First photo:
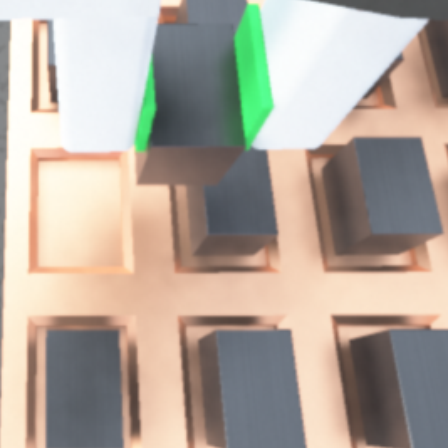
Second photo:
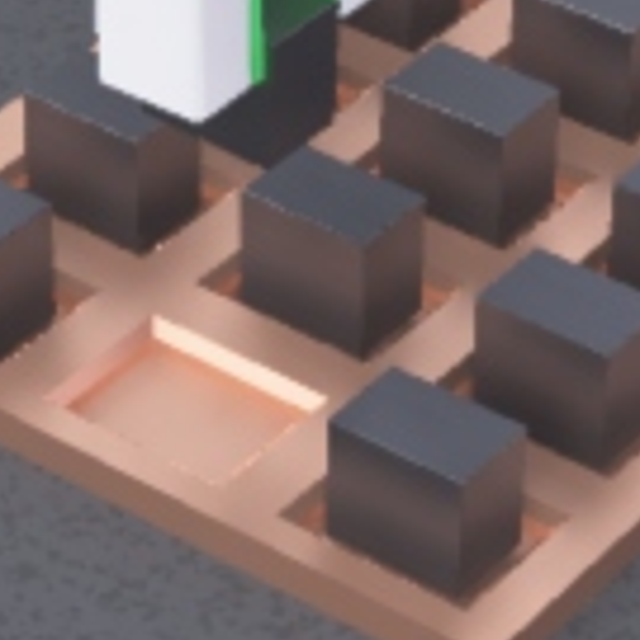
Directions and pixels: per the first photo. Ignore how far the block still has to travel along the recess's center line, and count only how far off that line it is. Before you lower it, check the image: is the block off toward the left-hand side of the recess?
No
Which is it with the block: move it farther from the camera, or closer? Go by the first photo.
Move it closer to the camera, 8.2 mm.
